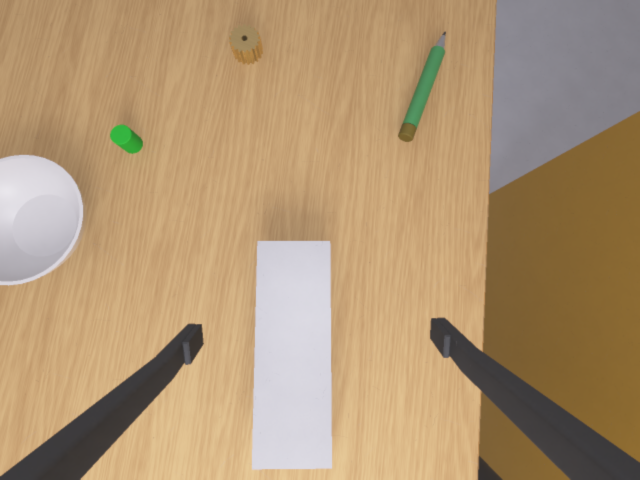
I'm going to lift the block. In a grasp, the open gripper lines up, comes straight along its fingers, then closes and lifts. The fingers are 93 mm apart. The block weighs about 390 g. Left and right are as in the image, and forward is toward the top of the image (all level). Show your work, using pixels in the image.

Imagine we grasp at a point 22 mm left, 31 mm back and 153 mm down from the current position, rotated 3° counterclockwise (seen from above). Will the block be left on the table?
Open fingertips: (236, 350) and (345, 341)
Their height above the table: 29 mm
Way in: clear.
The fingers overlap it by 13 mm from their tips.
Width at the pads: 63 mm
Once gripped, the pads press on it about 5° from head-on.
Weight: about 390 g
Center of mass: (294, 345)
The pads can hold that.
Answer: No
